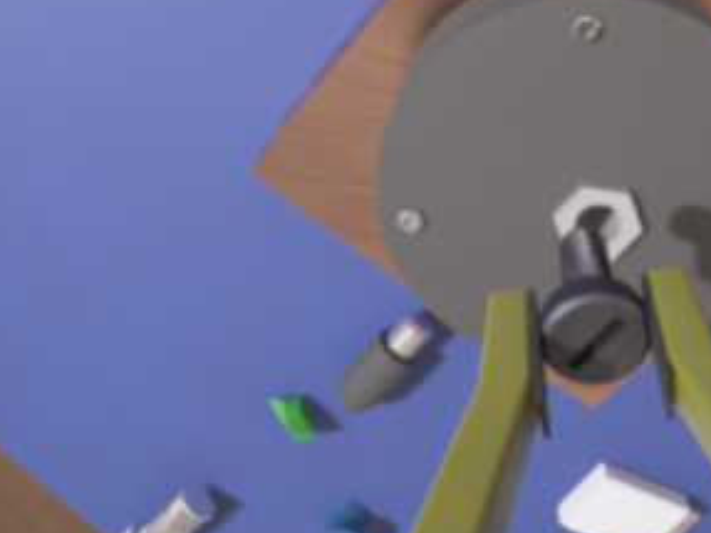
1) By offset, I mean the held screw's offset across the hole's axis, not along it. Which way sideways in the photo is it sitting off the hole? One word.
left
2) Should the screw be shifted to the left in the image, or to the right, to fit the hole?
It should be shifted to the right.
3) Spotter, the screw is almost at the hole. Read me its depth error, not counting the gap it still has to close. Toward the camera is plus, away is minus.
+12.0 mm
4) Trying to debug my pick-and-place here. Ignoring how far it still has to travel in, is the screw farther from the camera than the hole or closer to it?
Closer
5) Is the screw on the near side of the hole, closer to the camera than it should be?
Yes
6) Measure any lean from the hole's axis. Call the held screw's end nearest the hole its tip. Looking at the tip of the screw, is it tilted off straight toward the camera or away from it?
Away
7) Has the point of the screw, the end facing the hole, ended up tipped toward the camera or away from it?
Away from it
